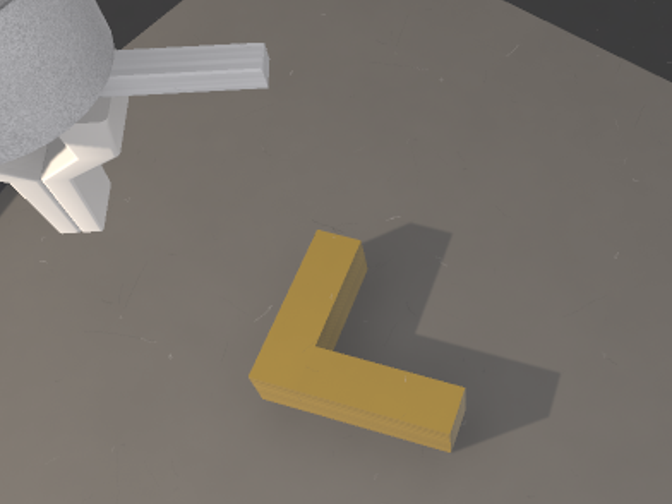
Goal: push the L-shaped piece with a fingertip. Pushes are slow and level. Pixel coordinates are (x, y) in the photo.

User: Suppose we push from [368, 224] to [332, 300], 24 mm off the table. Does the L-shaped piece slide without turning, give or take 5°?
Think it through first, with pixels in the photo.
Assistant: In the photo, it goes mostly down.
The center of mass is at [344, 355]. Projected to the push's height, it's at [341, 348].
The push's line passes left of the center of mass.
Pushing down, left of the center of mass, turns it counterclockwise.
Answer: No
